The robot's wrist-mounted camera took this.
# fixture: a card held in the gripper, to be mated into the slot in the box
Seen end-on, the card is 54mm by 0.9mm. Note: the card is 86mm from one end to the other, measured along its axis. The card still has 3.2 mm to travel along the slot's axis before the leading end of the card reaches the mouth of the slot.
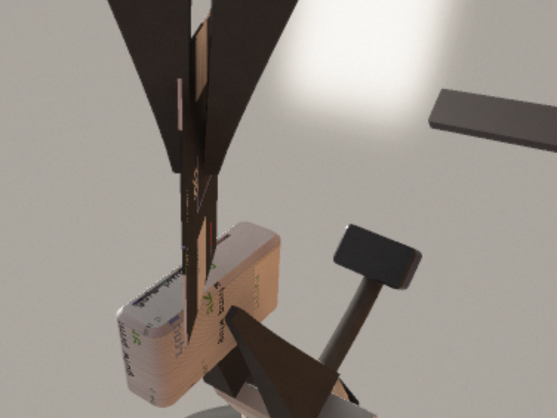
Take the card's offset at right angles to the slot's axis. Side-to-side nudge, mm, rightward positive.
-5.6 mm
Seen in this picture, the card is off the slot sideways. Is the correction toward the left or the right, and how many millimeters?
Toward the left, 5.6 mm
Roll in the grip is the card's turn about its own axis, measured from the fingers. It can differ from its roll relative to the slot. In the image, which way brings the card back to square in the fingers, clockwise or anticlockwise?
anticlockwise
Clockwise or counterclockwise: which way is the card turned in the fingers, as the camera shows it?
clockwise
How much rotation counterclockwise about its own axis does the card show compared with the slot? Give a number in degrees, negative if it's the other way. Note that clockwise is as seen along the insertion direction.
28
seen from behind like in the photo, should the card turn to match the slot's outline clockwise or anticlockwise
clockwise
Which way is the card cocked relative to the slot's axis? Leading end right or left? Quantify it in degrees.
Left, 2°
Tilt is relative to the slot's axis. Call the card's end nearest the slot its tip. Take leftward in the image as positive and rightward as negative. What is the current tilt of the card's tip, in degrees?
2°
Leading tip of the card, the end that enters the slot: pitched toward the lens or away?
Away
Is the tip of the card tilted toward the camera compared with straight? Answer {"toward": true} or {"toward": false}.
{"toward": false}
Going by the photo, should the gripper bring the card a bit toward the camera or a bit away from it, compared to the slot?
A bit away from the camera, 20.0 mm.
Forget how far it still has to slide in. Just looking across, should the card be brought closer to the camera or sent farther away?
farther away
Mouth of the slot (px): [184, 267]
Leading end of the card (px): [202, 292]
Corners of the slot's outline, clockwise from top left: [132, 303], [226, 234], [230, 236], [135, 305]
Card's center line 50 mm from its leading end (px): [202, 156]
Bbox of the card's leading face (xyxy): [185, 249, 215, 345]
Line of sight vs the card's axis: 51°
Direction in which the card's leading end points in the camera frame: [-0.02, 0.78, 0.63]
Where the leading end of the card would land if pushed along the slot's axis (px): [202, 300]
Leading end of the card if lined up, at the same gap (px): [184, 260]
